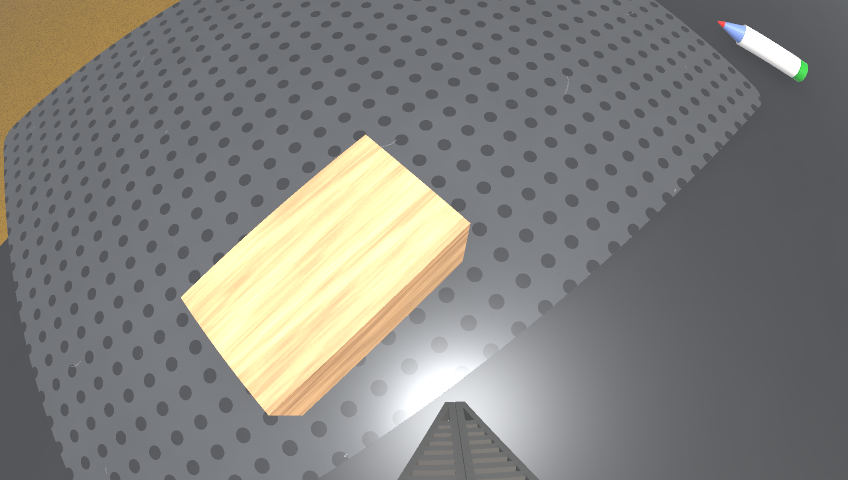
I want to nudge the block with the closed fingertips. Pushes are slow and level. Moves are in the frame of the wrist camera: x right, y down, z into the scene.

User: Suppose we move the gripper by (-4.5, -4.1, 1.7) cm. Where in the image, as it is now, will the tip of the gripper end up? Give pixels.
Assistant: (346, 299)

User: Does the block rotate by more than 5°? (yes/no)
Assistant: no

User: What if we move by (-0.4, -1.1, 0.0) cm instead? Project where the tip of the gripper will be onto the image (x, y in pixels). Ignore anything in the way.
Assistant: (444, 380)

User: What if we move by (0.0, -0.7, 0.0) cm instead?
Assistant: (455, 390)
